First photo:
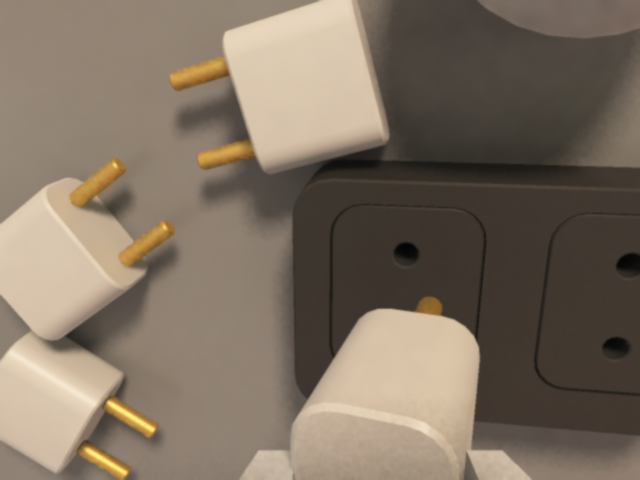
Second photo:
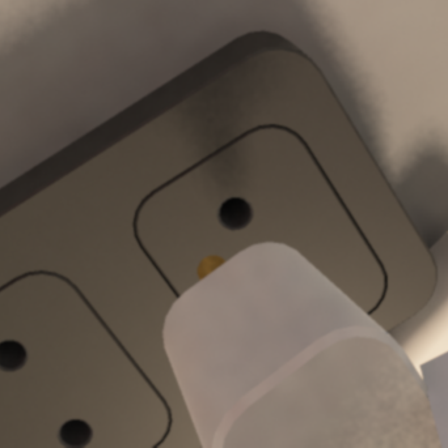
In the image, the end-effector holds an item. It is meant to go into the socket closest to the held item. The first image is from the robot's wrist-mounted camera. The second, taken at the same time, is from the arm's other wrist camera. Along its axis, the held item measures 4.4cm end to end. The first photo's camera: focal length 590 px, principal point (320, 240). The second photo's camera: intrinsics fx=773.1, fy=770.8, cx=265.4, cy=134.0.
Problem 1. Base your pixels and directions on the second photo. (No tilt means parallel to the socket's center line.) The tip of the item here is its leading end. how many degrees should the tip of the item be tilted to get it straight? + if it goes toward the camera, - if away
+3°
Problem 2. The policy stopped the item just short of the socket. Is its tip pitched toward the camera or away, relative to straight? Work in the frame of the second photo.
Its tip is pitched away from the camera.
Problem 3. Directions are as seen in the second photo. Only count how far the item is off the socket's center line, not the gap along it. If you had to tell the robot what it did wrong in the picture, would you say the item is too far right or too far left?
I'd say it's too far left.
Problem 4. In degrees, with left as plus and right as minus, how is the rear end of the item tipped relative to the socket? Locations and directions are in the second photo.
-10°
